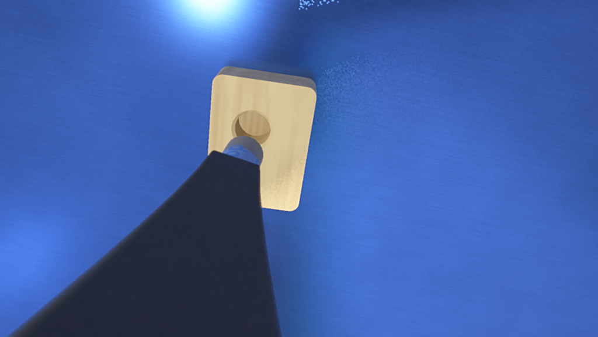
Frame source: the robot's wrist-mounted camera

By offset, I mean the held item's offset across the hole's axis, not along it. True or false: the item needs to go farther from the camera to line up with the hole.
False
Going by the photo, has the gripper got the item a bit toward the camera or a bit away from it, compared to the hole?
A bit away from the camera, 1 mm.
